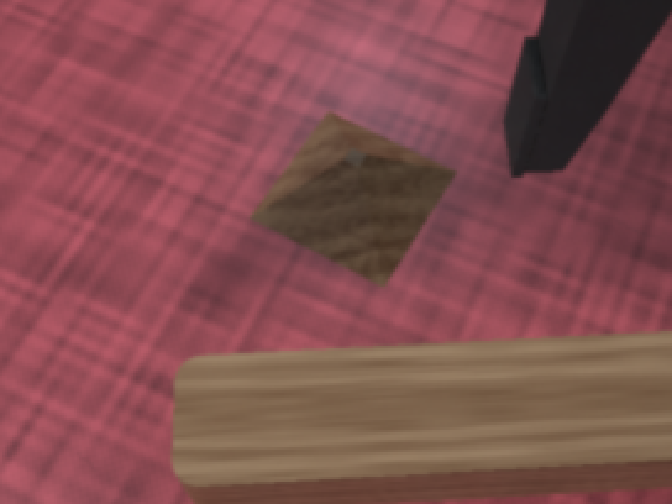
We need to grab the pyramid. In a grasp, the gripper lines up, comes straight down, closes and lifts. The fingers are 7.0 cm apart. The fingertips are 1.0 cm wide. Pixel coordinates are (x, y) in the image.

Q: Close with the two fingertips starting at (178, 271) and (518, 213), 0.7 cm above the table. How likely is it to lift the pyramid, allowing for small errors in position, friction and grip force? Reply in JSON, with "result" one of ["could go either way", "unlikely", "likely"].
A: {"result": "unlikely"}
